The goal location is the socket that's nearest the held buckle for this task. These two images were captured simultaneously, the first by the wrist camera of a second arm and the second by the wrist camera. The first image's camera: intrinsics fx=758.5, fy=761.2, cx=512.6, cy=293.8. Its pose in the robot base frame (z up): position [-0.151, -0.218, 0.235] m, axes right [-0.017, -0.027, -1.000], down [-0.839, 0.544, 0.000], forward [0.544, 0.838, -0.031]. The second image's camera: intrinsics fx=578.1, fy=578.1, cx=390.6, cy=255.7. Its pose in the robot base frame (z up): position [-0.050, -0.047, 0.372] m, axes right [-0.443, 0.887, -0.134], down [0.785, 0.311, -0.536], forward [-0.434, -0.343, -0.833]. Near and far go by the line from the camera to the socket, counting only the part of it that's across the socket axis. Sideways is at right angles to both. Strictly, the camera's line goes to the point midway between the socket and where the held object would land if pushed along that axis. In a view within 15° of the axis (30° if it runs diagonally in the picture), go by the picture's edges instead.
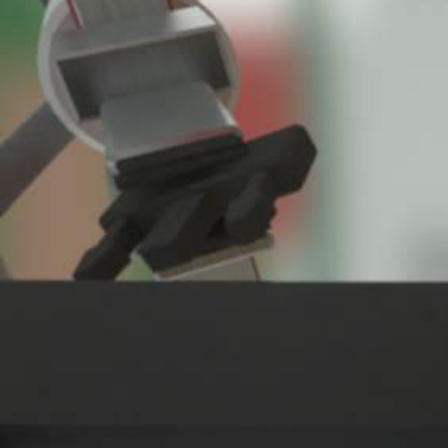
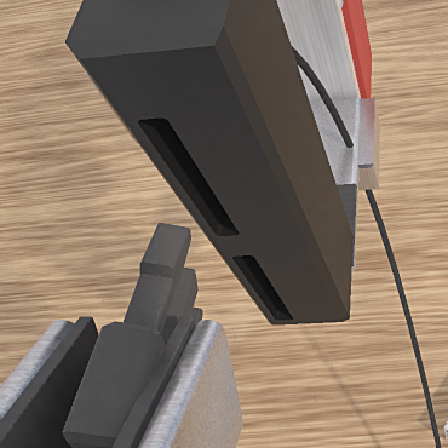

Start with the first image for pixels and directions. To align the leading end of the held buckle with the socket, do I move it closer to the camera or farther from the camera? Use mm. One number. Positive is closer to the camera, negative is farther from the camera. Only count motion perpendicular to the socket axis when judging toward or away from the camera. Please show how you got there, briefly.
Leading end at (162, 258), socket at (110, 314)
Gap along the axis ≈ 21.8 mm
Pushed straight in, it lands at (101, 330)
Its miss has a component of 18.2 px farther from the camera
Scale that way ≈ 5.49 px/mm
Offset = 18.2 / 5.49 = 3.3 mm
Final answer: 3.3

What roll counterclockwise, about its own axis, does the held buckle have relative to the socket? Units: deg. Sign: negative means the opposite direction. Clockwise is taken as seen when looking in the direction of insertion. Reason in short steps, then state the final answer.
Across its leading end, its midline runs from (154, 246) to (171, 269)
Matched to the socket, that would run from (158, 245) to (166, 270)
So it's rolled about 19° clockwise
Final answer: -19

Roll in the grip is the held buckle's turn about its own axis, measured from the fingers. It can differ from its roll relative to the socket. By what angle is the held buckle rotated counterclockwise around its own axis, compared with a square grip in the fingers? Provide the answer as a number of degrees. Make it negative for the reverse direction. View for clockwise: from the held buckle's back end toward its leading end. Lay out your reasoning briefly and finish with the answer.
Across its leading end, its midline runs from (154, 246) to (171, 269)
Square in the fingers, that would run from (157, 245) to (168, 270)
So it's rolled about 13° clockwise
Final answer: -13

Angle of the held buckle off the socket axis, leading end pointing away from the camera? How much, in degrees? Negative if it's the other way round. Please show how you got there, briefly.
Leading end at (162, 258)
30 mm back along its center line: (217, 176)
If it were straight, that would be at (223, 187)
The difference has a component of 5.1 px closer to the camera
At about 4.32 px/mm, that's 5.1 / 4.32 = 1.2 mm
Its back end leans asin(1.2 / 30) = 2° that way, so its leading end points farther from the camera
Final answer: 2

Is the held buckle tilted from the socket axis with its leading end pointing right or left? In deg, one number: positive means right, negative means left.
4

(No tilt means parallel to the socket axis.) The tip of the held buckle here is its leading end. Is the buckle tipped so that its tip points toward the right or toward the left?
Its tip points toward the right.
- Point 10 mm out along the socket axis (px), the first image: (140, 279)
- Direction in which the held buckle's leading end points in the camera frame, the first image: [0.01, 0.58, -0.82]
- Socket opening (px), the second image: (195, 185)
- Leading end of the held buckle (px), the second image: (183, 275)
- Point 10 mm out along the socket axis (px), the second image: (186, 227)
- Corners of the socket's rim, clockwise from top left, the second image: (135, 120), (166, 117), (240, 235), (217, 236)
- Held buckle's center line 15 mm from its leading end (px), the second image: (158, 354)
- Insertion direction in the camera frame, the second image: [0.00, -0.86, 0.51]
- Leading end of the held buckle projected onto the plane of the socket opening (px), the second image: (204, 178)

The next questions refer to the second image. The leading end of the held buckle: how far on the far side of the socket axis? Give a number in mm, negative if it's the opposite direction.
-3.1

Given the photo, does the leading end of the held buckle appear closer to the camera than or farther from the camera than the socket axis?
Closer
